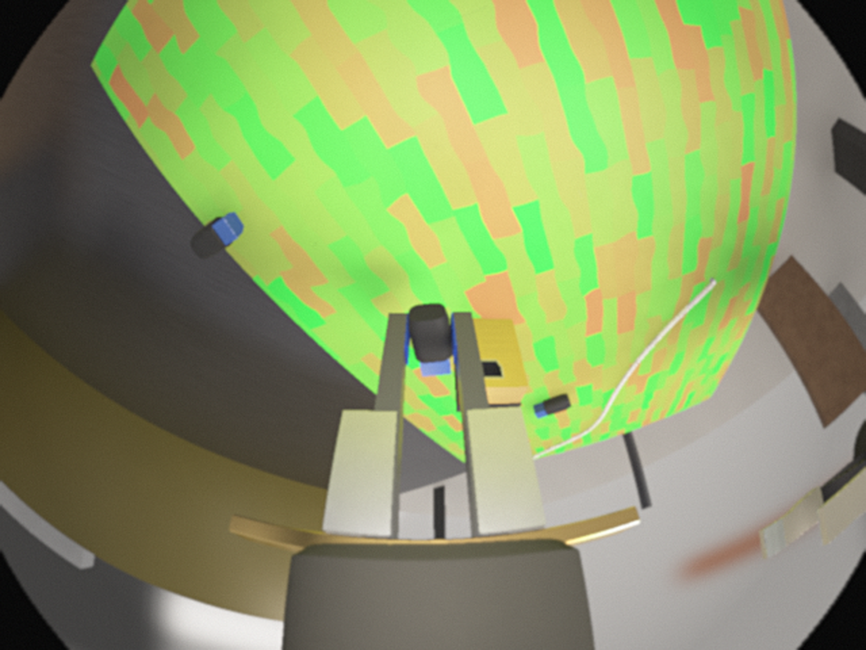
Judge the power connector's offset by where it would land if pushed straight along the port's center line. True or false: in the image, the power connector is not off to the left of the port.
False
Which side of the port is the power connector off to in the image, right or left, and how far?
Left, 28.4 mm
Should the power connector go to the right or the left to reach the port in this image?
The right
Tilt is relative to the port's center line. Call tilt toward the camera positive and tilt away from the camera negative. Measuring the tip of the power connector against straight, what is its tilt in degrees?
+3°
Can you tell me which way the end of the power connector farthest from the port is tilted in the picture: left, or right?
Left
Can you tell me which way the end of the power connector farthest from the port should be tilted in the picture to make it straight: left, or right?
Right
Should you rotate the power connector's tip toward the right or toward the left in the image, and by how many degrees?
Toward the left, 10°
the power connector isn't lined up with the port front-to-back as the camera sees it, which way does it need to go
back, away from the camera
